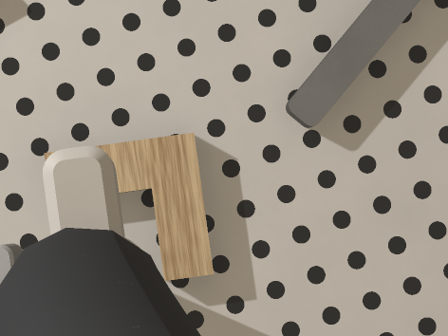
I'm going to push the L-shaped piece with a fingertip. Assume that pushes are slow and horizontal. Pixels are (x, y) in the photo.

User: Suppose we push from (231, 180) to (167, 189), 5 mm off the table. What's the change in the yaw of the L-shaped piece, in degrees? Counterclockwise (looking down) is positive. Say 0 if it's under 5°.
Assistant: 0
